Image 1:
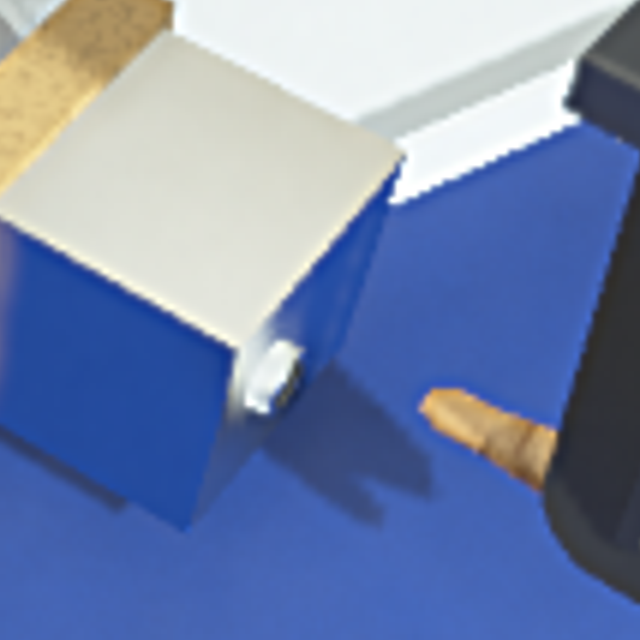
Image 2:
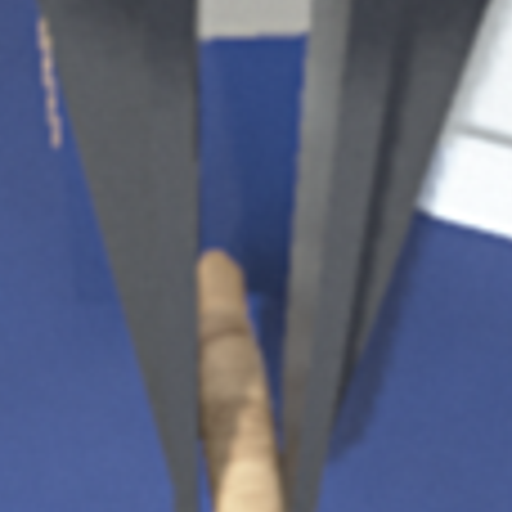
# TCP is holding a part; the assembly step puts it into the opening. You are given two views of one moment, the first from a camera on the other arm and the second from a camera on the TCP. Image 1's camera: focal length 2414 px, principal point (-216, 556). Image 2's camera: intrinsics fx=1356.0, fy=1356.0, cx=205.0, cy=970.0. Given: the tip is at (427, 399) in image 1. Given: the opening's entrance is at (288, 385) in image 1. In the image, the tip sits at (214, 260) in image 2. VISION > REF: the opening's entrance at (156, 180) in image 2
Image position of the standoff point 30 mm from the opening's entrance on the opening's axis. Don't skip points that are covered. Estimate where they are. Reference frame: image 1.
(511, 510)
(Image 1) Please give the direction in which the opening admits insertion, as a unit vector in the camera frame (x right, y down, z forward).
[-0.80, -0.51, 0.33]
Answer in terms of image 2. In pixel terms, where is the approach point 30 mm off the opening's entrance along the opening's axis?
(172, 400)
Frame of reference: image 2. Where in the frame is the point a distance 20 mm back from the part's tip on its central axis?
(235, 415)
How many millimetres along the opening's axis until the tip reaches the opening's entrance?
14.9 mm
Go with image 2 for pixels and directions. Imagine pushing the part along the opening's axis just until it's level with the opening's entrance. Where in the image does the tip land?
(205, 153)
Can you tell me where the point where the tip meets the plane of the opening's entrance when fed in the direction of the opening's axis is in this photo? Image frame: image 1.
(317, 339)
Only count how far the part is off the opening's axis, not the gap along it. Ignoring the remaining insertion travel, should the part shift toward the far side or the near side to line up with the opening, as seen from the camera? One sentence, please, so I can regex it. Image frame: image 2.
It should shift toward the far side.
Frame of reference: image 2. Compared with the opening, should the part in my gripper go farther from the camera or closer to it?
It should go farther from the camera.
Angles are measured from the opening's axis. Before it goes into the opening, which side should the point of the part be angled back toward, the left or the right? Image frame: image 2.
It should be angled back toward the right.
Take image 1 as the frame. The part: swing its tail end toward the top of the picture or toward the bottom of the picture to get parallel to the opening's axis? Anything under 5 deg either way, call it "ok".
ok
